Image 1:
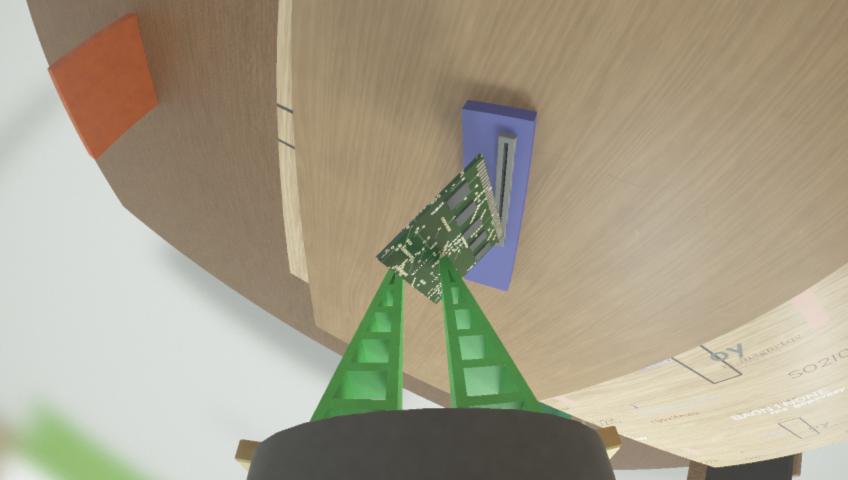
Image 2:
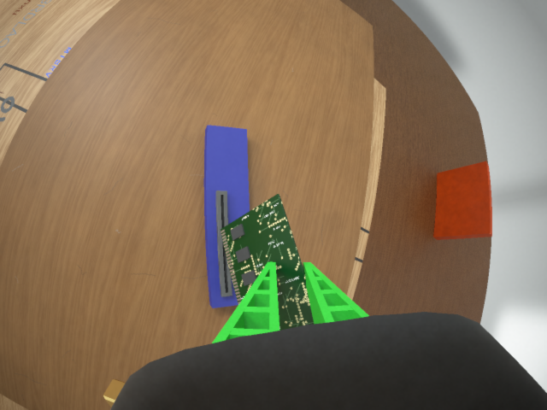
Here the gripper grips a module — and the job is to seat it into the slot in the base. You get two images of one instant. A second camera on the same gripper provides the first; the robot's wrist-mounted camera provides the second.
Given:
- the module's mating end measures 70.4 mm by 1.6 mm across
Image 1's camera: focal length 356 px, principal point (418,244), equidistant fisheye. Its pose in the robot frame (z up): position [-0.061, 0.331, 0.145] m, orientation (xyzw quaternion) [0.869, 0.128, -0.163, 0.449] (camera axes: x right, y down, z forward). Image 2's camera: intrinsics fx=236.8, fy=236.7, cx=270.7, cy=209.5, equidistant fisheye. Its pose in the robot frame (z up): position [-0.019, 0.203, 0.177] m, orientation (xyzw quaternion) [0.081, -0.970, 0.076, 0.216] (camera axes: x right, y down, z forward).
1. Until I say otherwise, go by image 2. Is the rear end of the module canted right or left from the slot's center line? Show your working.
Leading end at (233,282)
30 mm back along its center line: (270,268)
If it were straight, that would be at (250,293)
The difference has a component of 23.5 px right
At about 1.82 px/mm, that's 23.5 / 1.82 = 12.9 mm
Its rear end leans asin(12.9 / 30) = 25° that way, so its leading end points left
Answer: right
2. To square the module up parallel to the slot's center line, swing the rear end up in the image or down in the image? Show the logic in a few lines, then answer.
Leading end at (233,282)
30 mm back along its center line: (270,268)
If it were straight, that would be at (250,293)
The difference has a component of 21.1 px up in the image
At about 1.91 px/mm, that's 21.1 / 1.91 = 11.0 mm
Its rear end leans asin(11.0 / 30) = 22° that way, so its leading end points down in the image
Answer: down
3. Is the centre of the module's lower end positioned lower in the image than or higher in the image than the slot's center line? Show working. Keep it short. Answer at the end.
Leading end at (233,282), slot at (223,244)
Gap along the axis ≈ 26.2 mm
Pushed straight in, it lands at (222,276)
Its miss has a component of 32.4 px down in the image
Scale that way ≈ 1.4 px/mm
Offset = 32.4 / 1.4 = 23.1 mm
Answer: lower
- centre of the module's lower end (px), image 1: (494,202)
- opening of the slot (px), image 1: (501,199)
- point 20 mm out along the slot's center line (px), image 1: (491,226)
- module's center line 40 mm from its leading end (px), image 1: (427,270)
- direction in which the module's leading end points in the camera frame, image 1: [0.70, -0.71, 0.04]
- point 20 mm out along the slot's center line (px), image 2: (231,244)
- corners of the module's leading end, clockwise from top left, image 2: (220,231), (222,231), (248,336), (247,336)
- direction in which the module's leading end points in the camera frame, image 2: [-0.74, 0.43, 0.51]
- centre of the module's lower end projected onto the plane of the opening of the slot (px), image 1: (508,165)
